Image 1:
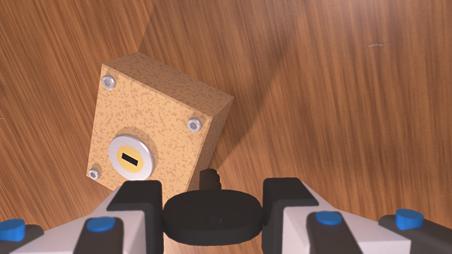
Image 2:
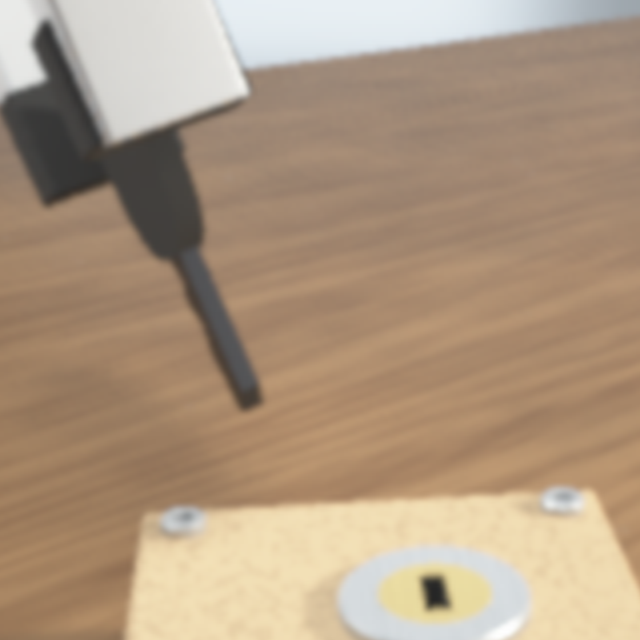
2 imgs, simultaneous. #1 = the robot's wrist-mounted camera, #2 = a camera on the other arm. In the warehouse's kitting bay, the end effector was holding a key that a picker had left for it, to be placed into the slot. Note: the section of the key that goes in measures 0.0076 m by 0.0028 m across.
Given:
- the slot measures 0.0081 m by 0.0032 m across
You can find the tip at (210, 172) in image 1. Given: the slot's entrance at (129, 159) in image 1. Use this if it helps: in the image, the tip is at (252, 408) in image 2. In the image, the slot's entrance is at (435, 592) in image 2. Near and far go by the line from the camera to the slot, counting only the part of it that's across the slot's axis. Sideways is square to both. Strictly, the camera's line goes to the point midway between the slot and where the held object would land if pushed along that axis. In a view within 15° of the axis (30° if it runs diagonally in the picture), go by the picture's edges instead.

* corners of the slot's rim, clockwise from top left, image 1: (122, 152), (138, 160), (136, 166), (121, 158)
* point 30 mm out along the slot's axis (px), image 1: (80, 198)
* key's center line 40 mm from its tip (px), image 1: (213, 222)
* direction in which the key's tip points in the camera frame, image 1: [-0.07, -0.18, 0.98]
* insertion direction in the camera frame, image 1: [0.34, -0.39, 0.86]
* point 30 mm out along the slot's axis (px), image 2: (436, 355)
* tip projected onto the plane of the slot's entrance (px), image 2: (255, 463)
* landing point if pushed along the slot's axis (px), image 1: (218, 161)
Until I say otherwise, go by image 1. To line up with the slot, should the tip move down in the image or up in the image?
up
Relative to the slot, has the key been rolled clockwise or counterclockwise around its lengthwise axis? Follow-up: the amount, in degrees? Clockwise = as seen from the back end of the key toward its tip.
counterclockwise, 21°
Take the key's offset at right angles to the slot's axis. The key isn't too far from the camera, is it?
No, it isn't.
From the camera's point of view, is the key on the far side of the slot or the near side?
The near side
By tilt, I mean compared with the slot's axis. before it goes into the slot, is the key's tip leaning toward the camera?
no
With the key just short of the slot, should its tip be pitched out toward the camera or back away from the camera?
Out toward the camera
